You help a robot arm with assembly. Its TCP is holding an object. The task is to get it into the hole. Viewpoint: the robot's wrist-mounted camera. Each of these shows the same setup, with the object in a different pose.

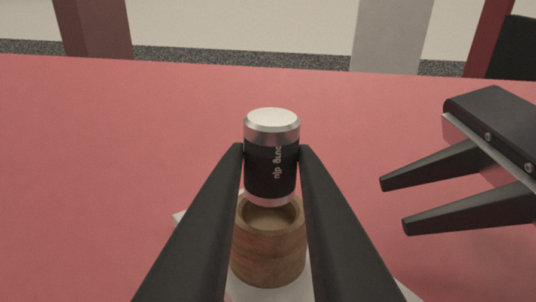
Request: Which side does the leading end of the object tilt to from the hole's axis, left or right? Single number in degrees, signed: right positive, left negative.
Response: 0

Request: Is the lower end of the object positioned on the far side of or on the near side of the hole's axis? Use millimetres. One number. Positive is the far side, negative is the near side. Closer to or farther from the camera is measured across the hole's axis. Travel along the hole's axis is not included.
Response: 0.0

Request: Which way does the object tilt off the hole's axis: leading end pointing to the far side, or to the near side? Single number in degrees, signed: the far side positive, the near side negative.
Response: 0

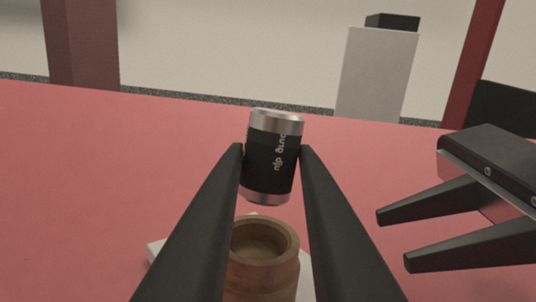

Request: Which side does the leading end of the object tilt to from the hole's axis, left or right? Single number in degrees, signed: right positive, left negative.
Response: -4

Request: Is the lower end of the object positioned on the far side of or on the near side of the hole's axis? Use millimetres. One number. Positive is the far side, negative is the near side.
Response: 12.7

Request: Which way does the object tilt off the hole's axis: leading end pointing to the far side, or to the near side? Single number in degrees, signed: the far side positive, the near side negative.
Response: -10

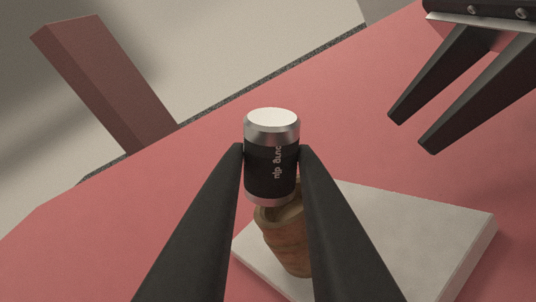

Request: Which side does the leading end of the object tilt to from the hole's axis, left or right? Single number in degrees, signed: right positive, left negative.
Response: -29

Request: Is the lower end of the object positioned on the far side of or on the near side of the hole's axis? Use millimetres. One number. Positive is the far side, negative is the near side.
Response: 2.9

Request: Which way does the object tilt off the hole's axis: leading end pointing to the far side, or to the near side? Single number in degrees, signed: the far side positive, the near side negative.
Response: 12

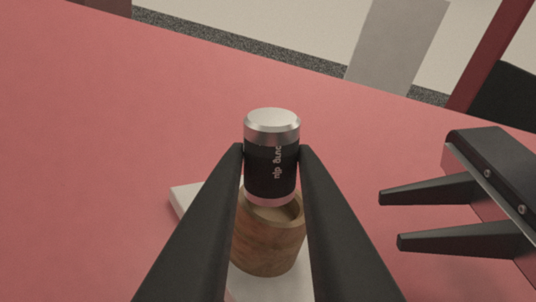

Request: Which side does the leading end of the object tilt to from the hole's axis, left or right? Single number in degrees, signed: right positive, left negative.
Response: 12

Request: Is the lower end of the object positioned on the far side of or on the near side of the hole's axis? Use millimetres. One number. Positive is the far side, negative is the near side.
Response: -5.8

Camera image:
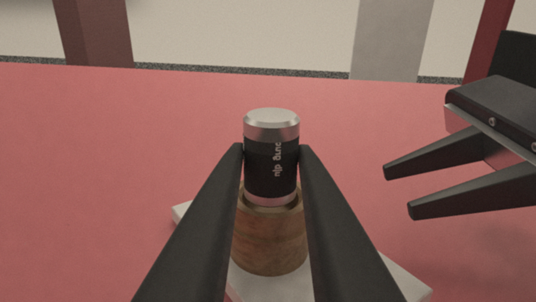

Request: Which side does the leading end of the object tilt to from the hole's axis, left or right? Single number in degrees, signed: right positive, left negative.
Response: 1

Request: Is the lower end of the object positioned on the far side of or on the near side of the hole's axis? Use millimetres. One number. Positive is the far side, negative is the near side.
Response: -2.3

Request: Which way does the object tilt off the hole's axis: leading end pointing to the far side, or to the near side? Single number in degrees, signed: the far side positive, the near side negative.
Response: -2

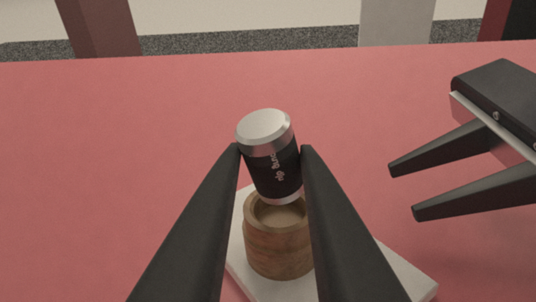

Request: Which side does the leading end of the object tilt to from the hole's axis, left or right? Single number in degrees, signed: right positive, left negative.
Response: 11

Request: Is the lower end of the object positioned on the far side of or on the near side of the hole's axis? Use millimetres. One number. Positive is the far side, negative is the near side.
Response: 0.0

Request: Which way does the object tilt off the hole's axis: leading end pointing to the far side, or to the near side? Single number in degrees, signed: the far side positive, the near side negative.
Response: 7

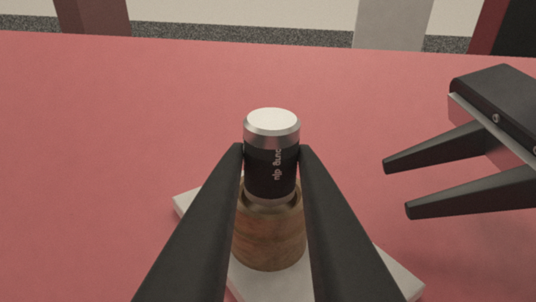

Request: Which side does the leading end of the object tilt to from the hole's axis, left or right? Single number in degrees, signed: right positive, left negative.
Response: 0

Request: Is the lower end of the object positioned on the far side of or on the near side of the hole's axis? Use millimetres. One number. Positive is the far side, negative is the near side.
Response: 0.0

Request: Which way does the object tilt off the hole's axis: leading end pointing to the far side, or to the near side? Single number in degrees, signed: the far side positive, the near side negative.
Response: 0

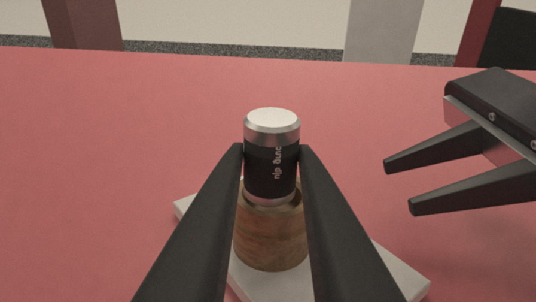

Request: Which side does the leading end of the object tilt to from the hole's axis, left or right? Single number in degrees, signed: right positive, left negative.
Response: 0

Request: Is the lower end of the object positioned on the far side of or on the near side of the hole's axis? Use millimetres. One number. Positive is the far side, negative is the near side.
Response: -1.9

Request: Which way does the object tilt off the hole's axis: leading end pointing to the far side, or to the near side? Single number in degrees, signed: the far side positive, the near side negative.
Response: 0
